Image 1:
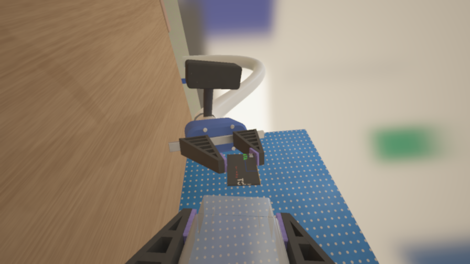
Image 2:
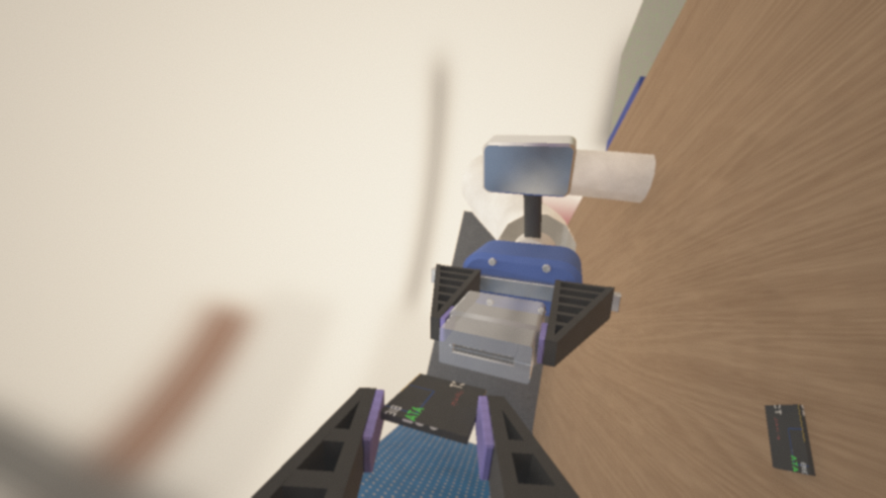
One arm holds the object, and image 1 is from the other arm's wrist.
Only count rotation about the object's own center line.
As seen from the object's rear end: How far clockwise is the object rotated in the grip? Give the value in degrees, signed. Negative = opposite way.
+4
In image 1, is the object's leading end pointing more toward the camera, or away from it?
toward
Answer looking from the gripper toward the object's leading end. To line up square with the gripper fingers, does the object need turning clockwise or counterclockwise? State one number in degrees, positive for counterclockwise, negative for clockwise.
+4
